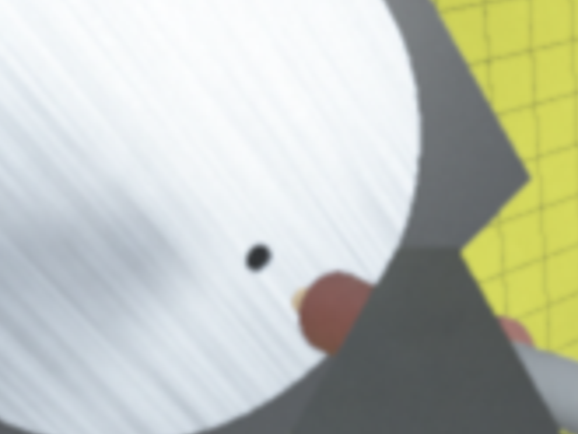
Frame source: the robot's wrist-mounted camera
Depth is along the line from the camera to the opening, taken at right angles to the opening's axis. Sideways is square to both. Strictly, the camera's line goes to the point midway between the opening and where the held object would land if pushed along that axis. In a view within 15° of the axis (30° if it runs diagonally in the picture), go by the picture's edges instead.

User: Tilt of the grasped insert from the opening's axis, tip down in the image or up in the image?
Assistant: Down

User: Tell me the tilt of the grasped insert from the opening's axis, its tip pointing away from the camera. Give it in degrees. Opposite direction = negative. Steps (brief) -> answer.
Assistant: If it were straight, the grasped insert would be seen about 35° from end-on
It's seen about 30° from end-on
Its back end leans 35 - 30 = 5° towards the camera, so its tip points away from the camera
Final answer: 5

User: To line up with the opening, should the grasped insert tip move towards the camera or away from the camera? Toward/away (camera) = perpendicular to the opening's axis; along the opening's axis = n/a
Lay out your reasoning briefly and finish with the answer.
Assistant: Tip at (303, 300), opening at (258, 258)
Gap along the axis ≈ 20.4 mm
Pushed straight in, it lands at (235, 258)
Its miss has a component of 19.2 px towards the camera
Scale that way ≈ 5.92 px/mm
Offset = 19.2 / 5.92 = 3.2 mm
Final answer: Away

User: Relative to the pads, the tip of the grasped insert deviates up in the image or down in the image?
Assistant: Down

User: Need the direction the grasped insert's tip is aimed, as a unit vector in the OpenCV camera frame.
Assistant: [-0.57, -0.02, 0.82]
